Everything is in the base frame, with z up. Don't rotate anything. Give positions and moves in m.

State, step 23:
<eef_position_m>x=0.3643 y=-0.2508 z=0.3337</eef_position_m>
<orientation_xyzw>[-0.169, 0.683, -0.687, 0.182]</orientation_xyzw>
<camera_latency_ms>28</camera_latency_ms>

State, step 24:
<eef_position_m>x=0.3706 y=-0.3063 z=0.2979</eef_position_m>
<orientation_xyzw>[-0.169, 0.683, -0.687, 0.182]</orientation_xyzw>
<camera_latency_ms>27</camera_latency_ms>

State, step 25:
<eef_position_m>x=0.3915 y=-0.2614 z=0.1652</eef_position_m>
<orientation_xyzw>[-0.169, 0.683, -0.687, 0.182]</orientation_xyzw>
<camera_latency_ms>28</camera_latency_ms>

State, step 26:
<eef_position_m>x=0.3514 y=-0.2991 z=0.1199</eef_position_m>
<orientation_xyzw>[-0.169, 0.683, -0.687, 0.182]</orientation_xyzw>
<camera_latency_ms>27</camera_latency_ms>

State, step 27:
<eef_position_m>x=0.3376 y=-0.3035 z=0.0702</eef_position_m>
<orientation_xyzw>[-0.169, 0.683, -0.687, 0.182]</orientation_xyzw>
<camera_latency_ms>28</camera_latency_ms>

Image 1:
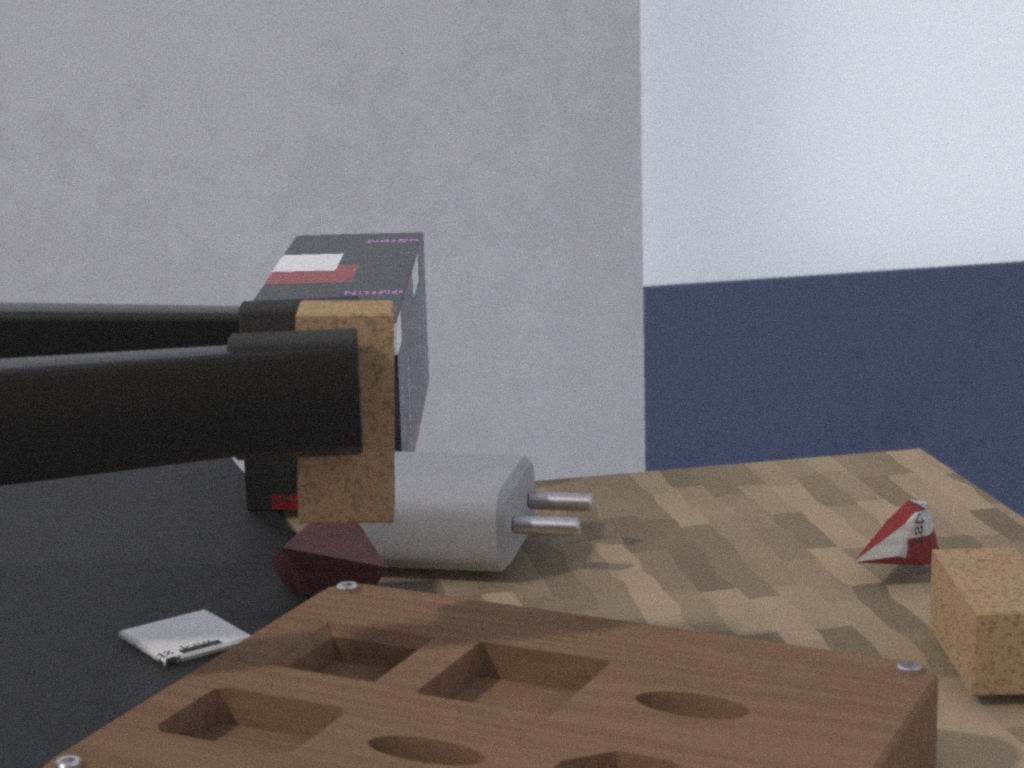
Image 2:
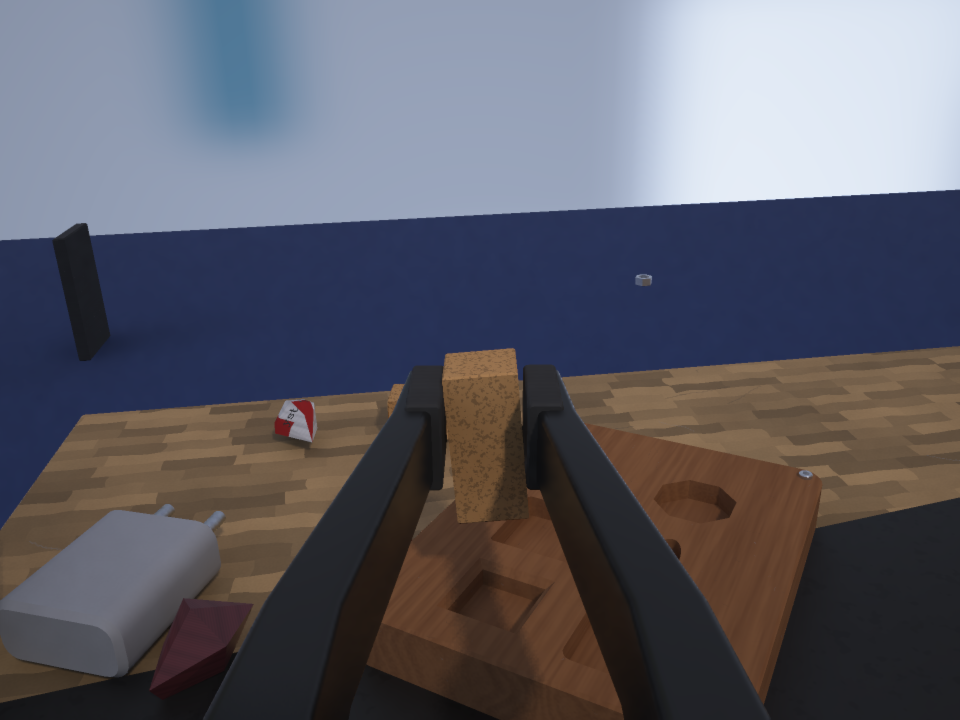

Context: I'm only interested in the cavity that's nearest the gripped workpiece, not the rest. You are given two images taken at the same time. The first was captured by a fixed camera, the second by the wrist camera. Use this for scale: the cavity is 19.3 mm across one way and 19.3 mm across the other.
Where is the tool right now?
x=0.3376 y=-0.3035 z=0.0702

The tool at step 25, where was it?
x=0.3915 y=-0.2614 z=0.1652
